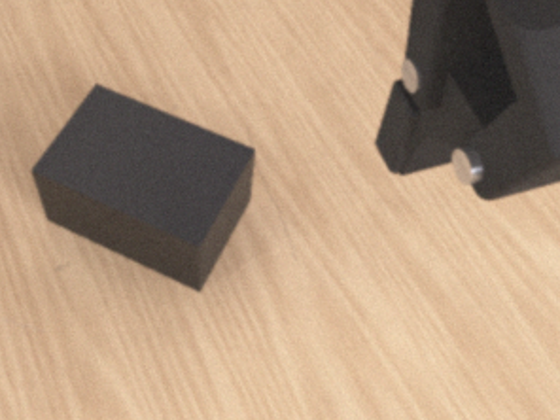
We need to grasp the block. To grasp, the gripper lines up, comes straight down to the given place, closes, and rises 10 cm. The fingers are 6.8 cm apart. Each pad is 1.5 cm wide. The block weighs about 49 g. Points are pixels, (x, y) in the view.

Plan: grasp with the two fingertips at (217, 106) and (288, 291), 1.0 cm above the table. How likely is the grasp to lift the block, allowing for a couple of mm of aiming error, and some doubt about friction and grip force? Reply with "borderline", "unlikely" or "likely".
unlikely
